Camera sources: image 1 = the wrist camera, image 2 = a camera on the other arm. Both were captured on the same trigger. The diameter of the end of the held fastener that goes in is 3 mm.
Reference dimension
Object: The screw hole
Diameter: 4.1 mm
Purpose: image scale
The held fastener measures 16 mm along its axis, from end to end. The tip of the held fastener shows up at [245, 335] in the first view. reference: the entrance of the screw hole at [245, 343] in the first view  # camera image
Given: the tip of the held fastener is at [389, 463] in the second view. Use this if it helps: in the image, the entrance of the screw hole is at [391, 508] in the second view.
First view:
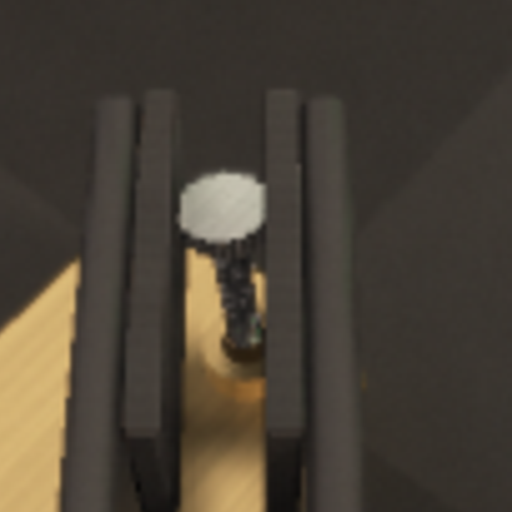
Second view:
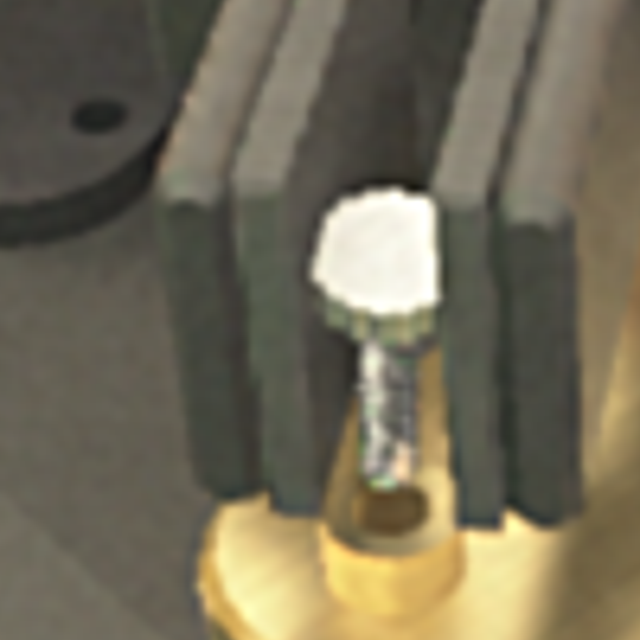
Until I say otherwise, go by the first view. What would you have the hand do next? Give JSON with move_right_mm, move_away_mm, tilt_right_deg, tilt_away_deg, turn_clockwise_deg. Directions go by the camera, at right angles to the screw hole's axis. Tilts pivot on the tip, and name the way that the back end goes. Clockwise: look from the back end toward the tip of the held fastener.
{"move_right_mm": 0.0, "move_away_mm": 0.5, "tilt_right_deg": 5, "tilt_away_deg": -10, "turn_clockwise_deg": 0}
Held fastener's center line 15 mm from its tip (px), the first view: [225, 218]
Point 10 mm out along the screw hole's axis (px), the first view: [243, 288]
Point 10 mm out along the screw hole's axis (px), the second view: [378, 358]
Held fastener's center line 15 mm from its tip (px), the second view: [388, 270]
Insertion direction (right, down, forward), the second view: [0.04, 0.63, 0.77]
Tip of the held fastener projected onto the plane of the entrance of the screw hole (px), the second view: [393, 501]
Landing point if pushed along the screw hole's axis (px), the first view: [245, 349]

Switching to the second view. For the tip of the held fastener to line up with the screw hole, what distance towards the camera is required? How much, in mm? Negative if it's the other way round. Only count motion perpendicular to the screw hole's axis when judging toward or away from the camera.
1
